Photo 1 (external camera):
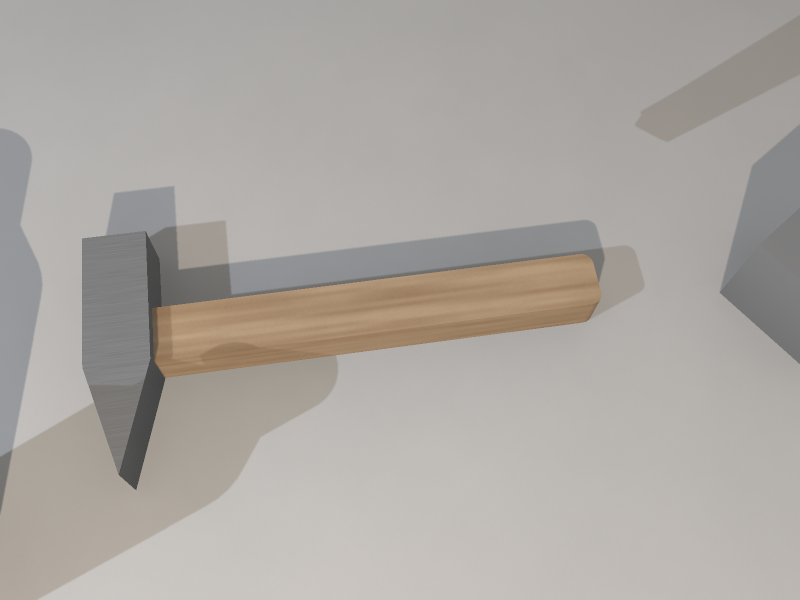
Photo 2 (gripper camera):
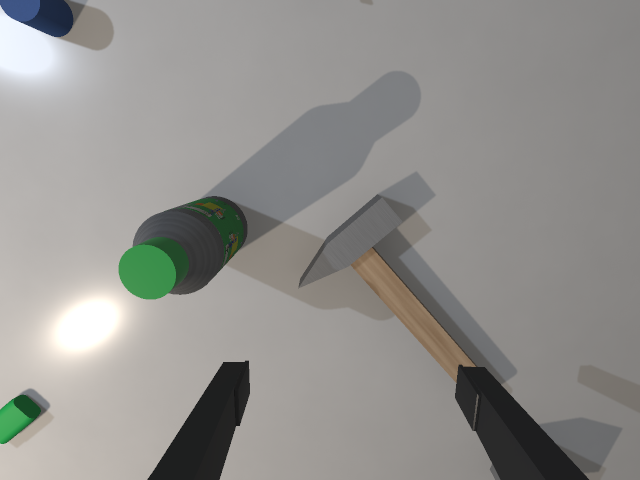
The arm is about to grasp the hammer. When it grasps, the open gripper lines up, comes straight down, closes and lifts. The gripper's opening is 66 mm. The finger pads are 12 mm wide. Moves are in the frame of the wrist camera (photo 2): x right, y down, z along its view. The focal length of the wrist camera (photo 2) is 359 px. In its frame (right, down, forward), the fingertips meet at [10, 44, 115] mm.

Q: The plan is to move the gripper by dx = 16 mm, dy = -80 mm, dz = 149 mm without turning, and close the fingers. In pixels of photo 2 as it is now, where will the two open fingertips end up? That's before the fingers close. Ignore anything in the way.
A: [311, 190] and [401, 192]

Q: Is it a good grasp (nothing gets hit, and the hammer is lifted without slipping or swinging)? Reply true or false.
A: false
